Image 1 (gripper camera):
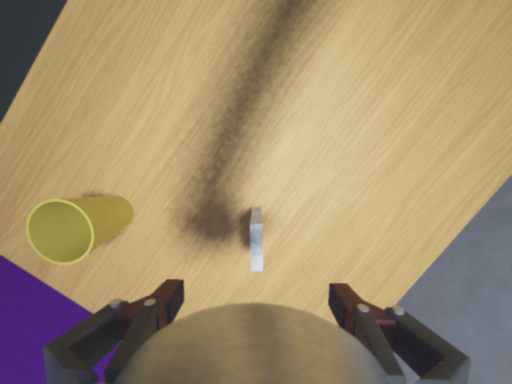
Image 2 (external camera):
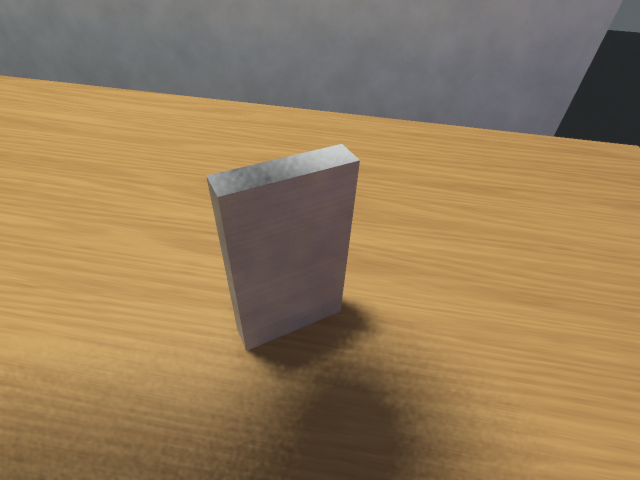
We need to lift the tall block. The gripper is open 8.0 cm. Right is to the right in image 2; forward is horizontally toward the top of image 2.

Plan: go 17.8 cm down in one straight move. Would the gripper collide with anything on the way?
No.
